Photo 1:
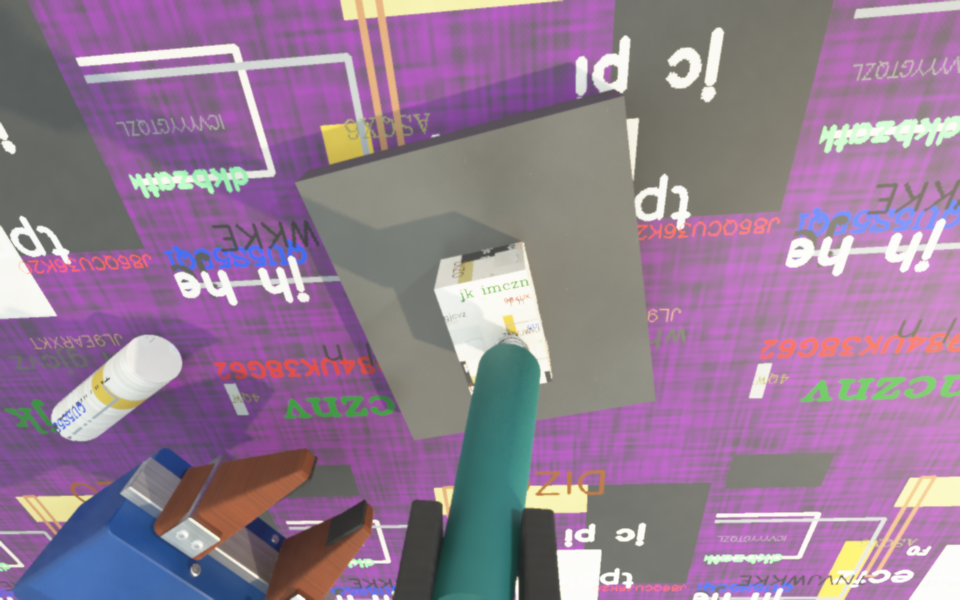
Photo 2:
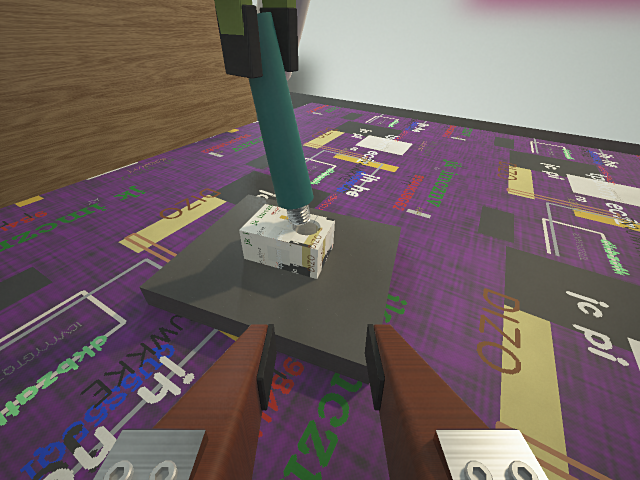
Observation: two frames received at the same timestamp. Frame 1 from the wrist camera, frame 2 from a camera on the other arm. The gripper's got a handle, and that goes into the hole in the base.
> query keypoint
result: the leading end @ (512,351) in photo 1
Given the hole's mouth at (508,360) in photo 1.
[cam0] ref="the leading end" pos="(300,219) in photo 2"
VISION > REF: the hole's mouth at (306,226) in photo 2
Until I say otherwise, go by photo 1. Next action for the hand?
Swing the handle's rear end 5° right and 9° farther from the camera, pivoting on its leading end. Shift the handle 1.9 mm left and 6.7 mm farther from the camera. Then guide it straight in.
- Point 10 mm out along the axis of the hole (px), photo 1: (508,375)
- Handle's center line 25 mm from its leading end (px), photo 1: (507,383)
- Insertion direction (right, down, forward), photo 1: [0.04, -0.52, 0.85]
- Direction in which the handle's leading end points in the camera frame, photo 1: [0.14, -0.39, 0.91]
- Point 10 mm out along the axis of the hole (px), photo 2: (306,214)
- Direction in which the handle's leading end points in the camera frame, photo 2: [0.15, 0.80, 0.59]
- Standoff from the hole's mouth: 2.5 mm
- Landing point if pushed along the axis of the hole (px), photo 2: (300,222)
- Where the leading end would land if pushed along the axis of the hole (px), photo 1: (512,347)
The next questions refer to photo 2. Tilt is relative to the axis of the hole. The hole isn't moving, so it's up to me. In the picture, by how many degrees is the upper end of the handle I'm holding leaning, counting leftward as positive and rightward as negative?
10°
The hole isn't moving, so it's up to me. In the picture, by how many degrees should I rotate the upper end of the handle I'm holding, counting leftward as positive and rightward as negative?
-10°
